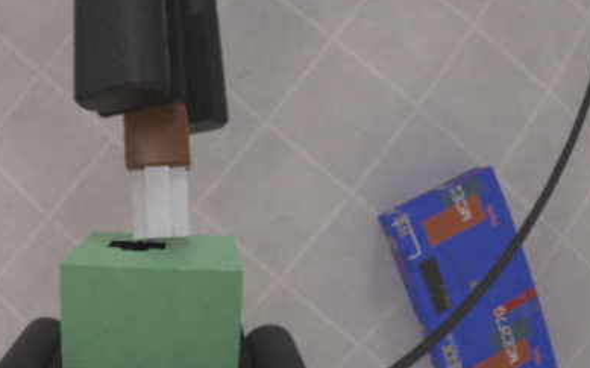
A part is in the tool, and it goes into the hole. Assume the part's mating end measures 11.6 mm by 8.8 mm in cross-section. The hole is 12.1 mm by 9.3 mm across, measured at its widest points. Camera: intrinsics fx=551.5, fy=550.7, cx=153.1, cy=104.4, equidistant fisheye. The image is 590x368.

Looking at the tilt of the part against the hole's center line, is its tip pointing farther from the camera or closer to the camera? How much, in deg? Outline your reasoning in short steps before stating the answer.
If it were straight, the part would be seen about 78° from end-on
It's seen about 92° from end-on
Its back end leans 92 - 78 = 14° farther from the camera, so its tip points closer to the camera
=> 14° closer

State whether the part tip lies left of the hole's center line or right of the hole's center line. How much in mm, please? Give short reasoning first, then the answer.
Tip at x=163, y=239, hole at x=137, y=244
Gap along the axis ≈ 1.4 mm
Pushed straight in, it lands at x=163, y=245
Its miss has a component of 25.6 px right
Scale that way ≈ 4.71 px/mm
Offset = 25.6 / 4.71 = 5.4 mm
=> 5.4 mm right
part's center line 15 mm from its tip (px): x=159, y=170
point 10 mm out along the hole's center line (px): x=137, y=198
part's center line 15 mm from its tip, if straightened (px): x=164, y=169
